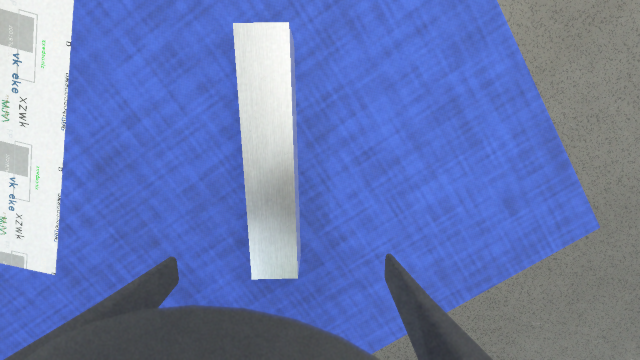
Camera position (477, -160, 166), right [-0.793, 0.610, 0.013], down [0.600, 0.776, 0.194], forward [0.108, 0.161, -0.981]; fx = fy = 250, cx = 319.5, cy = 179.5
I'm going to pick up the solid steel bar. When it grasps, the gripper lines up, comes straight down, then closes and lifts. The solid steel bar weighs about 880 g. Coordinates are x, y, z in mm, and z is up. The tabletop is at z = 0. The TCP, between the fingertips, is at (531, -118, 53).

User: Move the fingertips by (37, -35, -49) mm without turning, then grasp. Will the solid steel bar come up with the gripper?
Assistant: No

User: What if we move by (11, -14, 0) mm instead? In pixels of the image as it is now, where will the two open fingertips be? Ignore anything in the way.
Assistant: (140, 261) and (350, 258)

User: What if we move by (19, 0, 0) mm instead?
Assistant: (150, 291) and (353, 288)

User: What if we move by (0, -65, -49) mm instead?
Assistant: (147, 155) and (307, 153)
